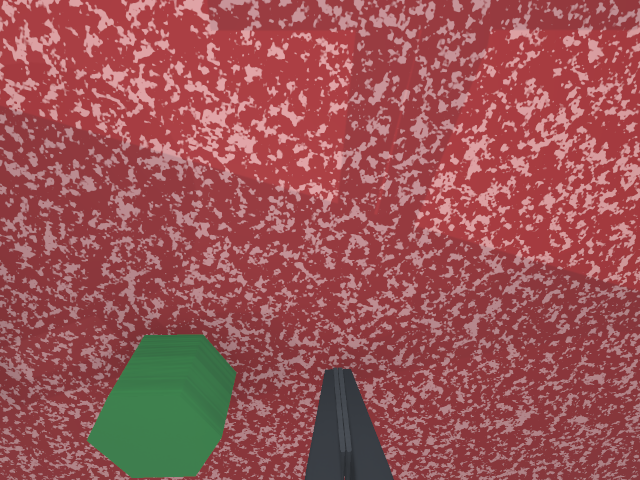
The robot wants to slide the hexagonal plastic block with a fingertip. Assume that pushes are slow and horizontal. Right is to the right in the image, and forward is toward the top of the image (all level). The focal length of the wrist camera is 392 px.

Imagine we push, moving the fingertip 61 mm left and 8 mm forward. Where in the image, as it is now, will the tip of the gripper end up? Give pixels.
(176, 368)

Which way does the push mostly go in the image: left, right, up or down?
left

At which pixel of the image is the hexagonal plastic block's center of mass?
(169, 403)

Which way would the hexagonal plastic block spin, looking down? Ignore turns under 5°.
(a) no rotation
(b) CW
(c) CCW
c
